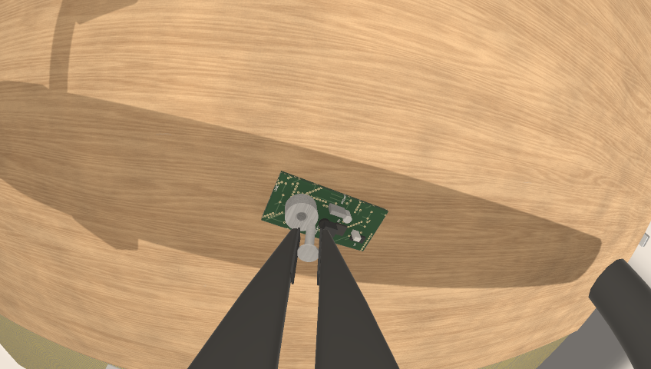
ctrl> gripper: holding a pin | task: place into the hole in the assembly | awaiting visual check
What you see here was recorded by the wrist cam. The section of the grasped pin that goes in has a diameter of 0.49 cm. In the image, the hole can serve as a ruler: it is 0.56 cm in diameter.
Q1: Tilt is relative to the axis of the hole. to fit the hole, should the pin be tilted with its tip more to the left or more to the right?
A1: left
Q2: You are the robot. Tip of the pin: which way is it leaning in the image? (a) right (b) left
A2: a
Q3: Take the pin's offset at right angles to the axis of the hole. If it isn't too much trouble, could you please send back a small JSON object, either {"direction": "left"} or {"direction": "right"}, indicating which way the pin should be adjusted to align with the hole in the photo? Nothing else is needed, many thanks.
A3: {"direction": "left"}
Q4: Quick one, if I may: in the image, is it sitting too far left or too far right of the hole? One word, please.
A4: right
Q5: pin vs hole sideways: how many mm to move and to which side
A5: 5.8 mm, left
